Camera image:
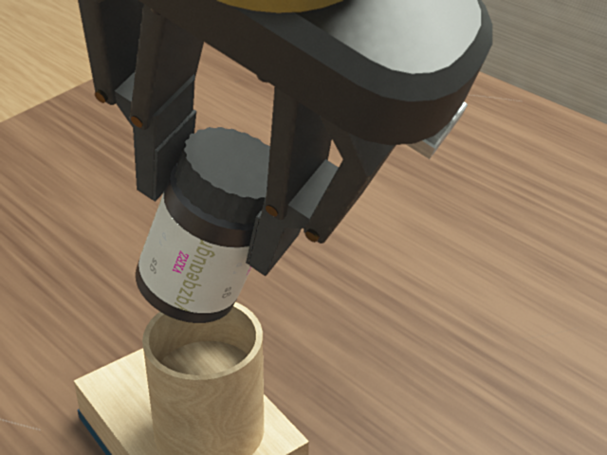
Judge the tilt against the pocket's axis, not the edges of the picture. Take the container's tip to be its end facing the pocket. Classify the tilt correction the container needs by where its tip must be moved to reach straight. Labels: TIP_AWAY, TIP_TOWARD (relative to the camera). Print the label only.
TIP_TOWARD

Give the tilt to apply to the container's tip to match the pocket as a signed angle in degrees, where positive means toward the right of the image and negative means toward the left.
+20°

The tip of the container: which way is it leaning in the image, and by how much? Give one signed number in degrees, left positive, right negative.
20°

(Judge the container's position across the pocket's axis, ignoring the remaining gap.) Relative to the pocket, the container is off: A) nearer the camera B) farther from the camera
B

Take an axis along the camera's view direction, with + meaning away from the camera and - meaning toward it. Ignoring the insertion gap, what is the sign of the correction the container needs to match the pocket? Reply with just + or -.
-

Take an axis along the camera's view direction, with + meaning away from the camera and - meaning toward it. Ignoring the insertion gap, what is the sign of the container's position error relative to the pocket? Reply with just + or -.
+

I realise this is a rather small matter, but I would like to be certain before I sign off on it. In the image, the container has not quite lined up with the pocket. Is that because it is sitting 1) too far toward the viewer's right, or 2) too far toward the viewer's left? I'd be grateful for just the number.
2
